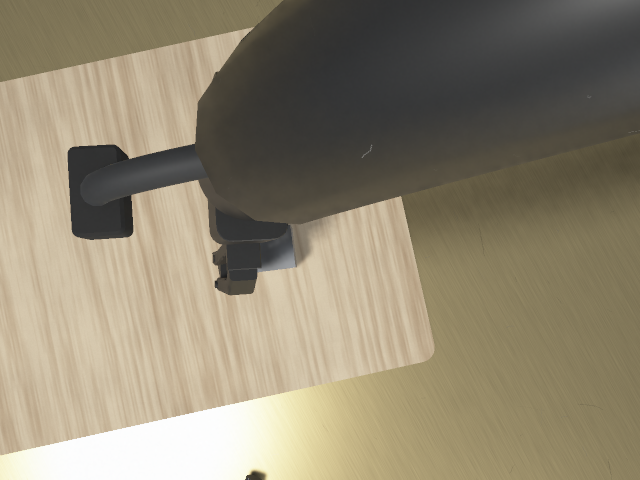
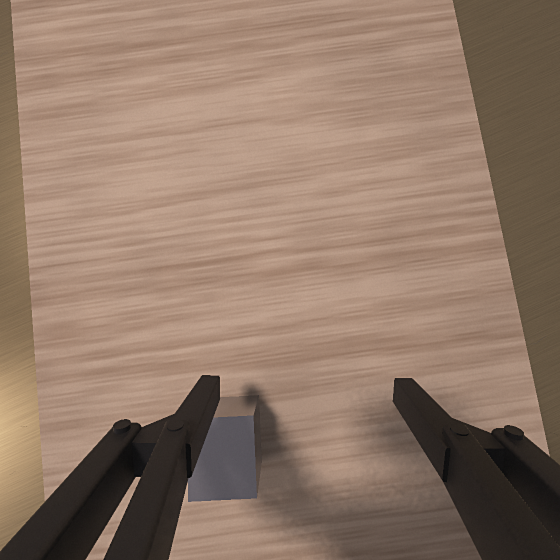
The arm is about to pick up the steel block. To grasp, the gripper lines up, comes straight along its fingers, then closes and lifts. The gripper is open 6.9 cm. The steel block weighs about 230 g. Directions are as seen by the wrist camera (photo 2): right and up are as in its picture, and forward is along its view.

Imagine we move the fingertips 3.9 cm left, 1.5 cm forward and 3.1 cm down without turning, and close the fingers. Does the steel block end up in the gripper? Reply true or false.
true
